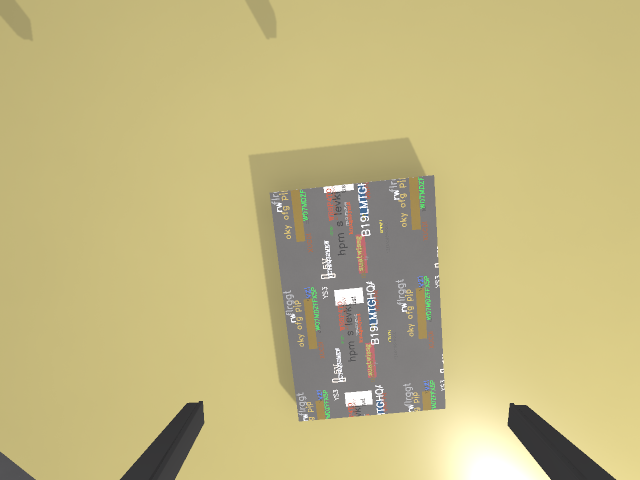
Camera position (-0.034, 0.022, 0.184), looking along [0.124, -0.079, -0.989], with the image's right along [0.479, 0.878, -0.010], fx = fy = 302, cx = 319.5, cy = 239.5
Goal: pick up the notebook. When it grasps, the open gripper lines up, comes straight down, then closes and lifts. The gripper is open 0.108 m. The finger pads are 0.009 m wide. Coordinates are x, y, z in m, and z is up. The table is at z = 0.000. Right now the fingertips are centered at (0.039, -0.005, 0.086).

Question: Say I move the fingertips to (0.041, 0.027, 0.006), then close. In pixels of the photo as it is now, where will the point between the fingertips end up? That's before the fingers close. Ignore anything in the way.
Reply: (388, 299)

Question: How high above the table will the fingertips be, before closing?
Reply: 0.006 m

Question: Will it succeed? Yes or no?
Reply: No
